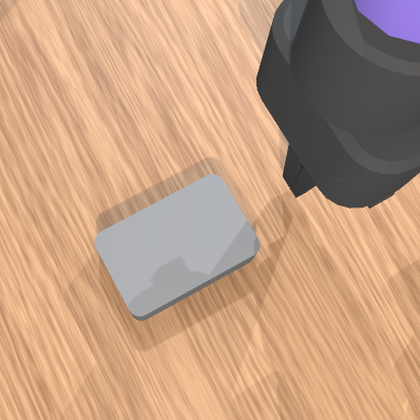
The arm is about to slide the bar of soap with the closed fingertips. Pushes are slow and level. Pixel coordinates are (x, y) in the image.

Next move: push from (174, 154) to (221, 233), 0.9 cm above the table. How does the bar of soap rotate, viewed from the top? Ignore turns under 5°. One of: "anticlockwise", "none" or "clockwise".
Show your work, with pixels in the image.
In the image, it goes mostly down.
The center of mass is at (176, 247).
The push's line passes right of the center of mass.
Pushing down, right of the center of mass, turns it clockwise.
Answer: clockwise
